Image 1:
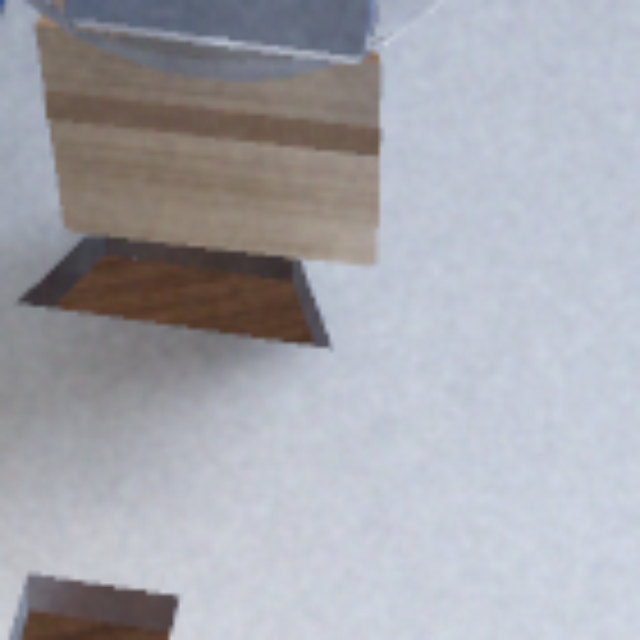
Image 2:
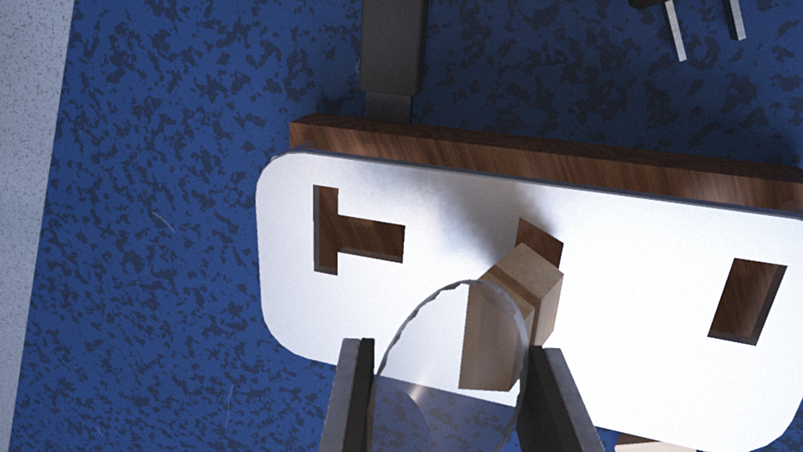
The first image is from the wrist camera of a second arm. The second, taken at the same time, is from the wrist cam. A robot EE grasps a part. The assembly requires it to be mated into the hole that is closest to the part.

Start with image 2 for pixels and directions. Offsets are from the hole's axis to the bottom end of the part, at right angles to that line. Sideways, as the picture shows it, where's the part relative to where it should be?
Too far right
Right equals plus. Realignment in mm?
-1.1 mm
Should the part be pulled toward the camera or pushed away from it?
pulled
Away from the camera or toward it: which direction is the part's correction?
Toward the camera.
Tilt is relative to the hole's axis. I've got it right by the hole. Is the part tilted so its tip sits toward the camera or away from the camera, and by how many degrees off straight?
Tip away from the camera, 3°
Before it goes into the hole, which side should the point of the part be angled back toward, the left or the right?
It should be angled back toward the left.
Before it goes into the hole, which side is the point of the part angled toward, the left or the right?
It's angled toward the right.
